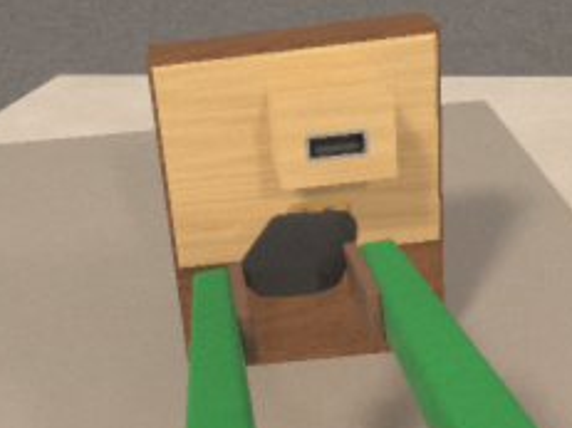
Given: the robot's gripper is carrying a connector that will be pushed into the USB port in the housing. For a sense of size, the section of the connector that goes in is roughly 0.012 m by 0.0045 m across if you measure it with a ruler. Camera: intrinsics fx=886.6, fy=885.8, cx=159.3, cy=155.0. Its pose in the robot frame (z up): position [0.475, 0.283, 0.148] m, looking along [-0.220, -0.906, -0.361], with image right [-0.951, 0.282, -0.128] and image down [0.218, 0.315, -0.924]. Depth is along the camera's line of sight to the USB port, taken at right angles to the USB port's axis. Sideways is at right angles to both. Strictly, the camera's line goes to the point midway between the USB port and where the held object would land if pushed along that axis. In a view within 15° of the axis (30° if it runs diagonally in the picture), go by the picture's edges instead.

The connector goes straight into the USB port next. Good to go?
Not yet. Tilt the connector's back end 13° right and 15° away from the camera, pivoting on its tip. Turn it 4° clockwise, as seen from its back end. Move the connector 8 mm right and 2 mm toward the camera. Then guide it straight in.
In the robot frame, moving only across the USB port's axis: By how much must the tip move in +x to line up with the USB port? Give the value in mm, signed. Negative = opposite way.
-7
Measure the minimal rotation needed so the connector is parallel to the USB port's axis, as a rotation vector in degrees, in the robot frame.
[-9, 3, 17]
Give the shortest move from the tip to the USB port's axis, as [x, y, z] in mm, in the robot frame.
[-7.0, 2.2, 4.6]
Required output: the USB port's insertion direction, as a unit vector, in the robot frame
[-0.30, -0.96, 0.00]
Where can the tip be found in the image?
[322, 212]
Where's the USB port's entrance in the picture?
[337, 145]
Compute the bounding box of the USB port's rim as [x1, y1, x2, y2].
[308, 132, 365, 158]
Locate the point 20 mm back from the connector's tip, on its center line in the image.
[305, 243]
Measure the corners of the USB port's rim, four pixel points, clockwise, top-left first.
[308, 138], [364, 132], [365, 152], [310, 158]
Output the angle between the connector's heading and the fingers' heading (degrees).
19
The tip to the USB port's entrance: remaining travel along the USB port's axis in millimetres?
24 mm
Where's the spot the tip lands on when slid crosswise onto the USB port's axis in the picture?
[357, 187]
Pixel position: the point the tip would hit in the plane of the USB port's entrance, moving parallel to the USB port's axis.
[305, 168]
